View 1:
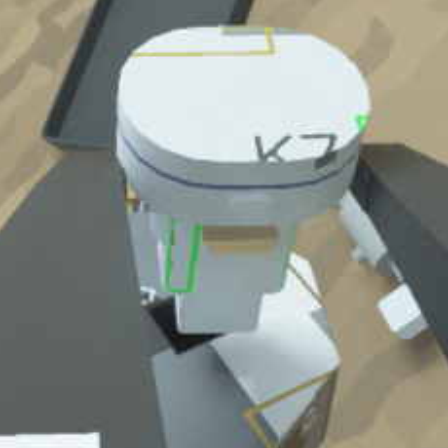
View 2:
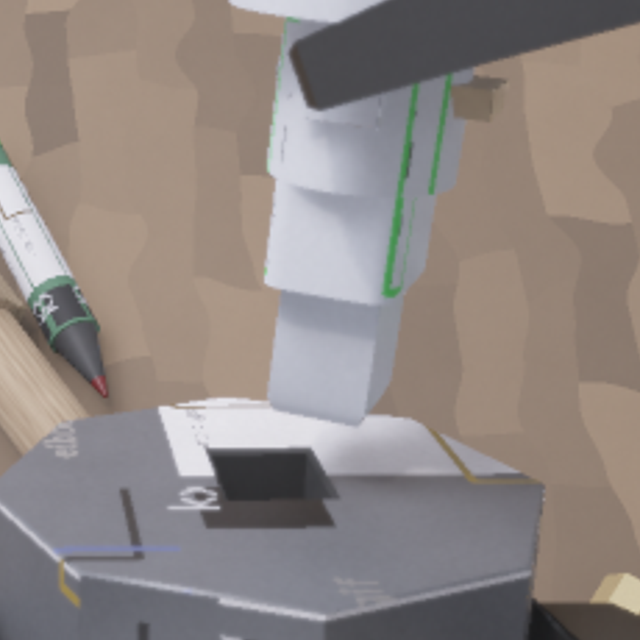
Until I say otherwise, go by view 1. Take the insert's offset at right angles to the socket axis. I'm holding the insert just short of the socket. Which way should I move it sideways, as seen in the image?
Left.
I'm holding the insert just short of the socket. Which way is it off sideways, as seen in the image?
Right.
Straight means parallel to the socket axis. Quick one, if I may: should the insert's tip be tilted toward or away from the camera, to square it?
Toward
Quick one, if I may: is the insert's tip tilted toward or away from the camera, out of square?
Away
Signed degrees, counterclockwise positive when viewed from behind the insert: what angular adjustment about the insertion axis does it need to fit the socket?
+25
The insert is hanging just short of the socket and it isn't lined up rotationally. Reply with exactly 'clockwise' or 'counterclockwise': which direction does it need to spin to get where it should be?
counterclockwise
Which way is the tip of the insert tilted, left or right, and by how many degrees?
Left, 2 degrees
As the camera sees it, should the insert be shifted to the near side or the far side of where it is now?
the far side
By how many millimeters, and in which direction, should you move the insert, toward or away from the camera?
5.1 mm away from the camera
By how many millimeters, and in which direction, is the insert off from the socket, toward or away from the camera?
5.1 mm toward the camera
